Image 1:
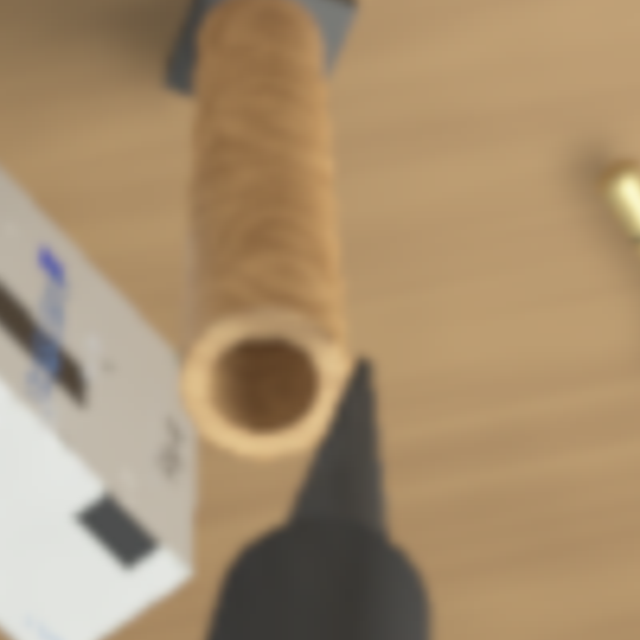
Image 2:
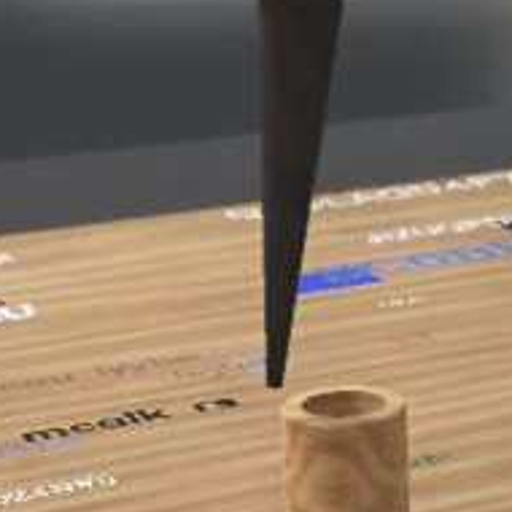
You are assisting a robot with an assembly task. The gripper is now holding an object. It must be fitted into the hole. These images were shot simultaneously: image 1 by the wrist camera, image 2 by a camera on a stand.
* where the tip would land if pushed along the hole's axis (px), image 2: [276, 419]

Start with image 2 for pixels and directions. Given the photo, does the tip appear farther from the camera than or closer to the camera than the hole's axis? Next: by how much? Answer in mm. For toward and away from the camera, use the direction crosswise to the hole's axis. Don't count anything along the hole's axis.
5.2 mm closer

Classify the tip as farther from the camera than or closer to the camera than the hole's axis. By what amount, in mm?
5.2 mm closer
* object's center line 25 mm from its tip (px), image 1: [345, 472]

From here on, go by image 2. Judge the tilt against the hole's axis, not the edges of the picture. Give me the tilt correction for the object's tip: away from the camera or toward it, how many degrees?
Toward the camera, 7°
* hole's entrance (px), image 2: [343, 403]
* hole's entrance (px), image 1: [264, 385]
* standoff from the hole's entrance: 4.4 mm
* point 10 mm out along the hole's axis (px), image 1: [264, 438]
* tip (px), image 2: [274, 385]

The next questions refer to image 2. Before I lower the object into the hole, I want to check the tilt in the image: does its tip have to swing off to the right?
Yes

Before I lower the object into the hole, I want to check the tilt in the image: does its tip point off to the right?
No
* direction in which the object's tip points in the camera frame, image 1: [-0.01, -0.32, 0.95]
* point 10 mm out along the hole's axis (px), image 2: [340, 326]
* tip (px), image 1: [362, 366]
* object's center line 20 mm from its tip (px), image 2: [284, 230]
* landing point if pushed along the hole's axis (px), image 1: [360, 344]

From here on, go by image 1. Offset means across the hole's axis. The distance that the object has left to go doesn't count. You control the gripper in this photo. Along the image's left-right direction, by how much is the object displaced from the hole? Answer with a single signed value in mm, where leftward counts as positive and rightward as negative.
-9.1 mm
